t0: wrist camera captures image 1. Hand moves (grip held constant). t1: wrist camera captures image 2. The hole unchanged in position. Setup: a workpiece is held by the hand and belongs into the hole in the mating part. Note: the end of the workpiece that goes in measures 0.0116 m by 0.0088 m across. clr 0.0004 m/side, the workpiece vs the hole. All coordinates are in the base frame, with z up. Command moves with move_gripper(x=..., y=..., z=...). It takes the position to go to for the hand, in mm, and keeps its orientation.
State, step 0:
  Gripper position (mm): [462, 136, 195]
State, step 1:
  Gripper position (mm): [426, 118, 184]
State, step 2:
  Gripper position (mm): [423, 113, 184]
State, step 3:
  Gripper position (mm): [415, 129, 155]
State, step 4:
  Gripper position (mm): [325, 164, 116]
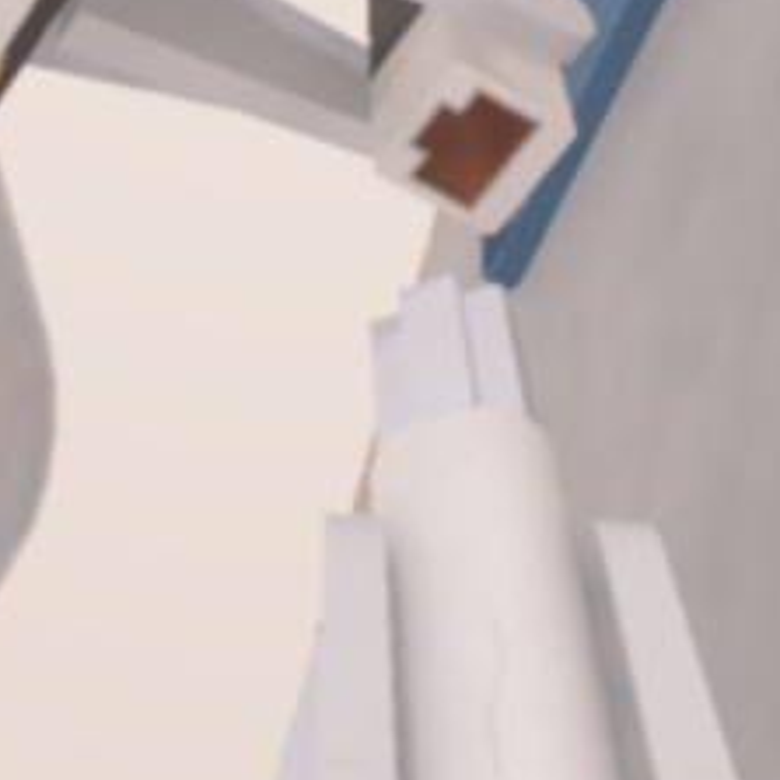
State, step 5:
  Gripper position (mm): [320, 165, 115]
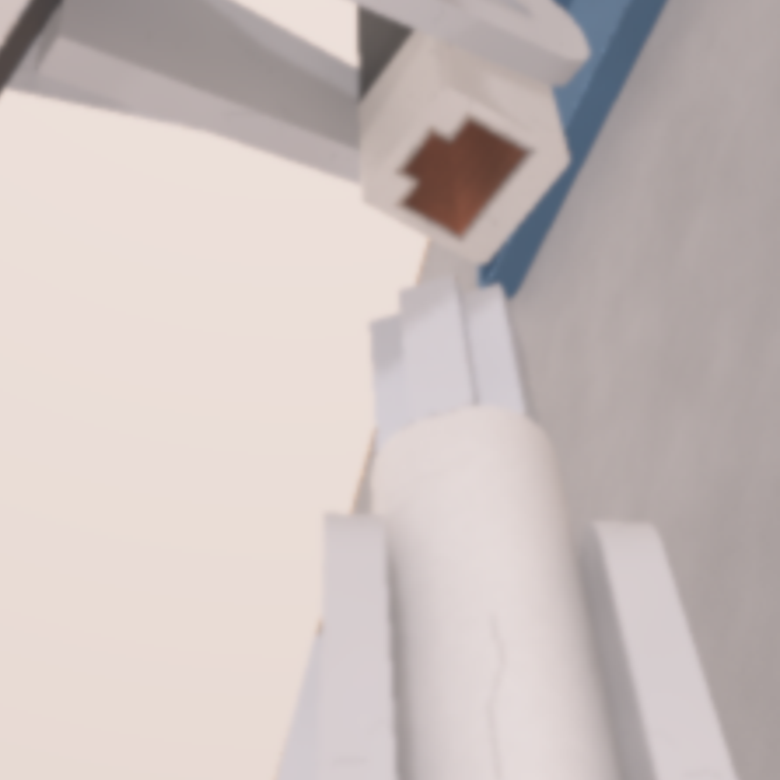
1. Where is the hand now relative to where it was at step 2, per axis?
[-103, 52, -69]
